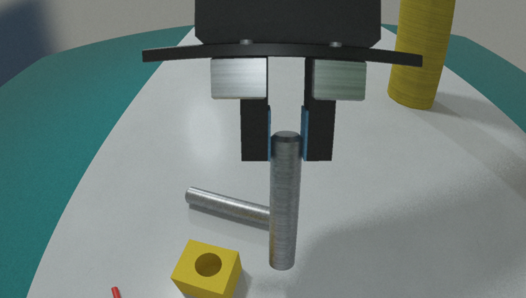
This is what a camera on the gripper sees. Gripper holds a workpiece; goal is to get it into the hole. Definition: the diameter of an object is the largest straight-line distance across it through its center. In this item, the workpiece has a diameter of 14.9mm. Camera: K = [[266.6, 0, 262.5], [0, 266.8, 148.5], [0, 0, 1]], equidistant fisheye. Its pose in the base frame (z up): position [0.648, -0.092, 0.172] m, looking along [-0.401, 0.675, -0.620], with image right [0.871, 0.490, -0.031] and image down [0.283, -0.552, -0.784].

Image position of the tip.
[281, 264]
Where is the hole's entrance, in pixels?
[208, 264]
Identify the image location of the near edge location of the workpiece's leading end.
[284, 270]
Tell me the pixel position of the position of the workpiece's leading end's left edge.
[272, 265]
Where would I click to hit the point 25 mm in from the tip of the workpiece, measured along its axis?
[283, 230]
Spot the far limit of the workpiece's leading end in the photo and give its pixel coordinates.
[278, 258]
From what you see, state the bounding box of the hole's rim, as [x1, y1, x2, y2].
[194, 252, 221, 276]
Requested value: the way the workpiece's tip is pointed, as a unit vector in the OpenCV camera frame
[0.00, 0.95, 0.32]
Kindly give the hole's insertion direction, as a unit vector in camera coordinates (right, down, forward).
[0.03, 0.78, 0.62]
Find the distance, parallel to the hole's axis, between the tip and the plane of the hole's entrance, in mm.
5.4 mm
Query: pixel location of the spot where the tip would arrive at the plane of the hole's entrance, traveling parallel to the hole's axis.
[281, 268]
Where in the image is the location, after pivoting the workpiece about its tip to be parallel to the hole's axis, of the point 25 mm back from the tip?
[282, 242]
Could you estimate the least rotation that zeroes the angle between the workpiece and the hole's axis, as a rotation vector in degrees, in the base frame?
[18, 8, 0]
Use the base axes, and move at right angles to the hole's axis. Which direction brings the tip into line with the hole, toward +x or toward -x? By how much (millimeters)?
39.8 mm -x
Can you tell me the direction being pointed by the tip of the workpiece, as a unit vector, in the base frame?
[0.14, -0.31, -0.94]
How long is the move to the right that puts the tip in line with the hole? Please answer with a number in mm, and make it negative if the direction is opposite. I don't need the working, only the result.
-42.9
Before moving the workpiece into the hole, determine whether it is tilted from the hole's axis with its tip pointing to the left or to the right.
Left
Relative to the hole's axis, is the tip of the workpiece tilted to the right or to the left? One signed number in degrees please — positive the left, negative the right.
+6
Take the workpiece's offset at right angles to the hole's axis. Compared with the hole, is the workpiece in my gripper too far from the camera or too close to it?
It's too close to the camera.
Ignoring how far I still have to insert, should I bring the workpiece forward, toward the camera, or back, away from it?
I should bring it back.
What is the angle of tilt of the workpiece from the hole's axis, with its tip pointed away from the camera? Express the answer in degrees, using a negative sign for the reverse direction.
-19
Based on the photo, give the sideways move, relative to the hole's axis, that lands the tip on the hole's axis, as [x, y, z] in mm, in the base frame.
[-39.8, -19.8, 0.0]
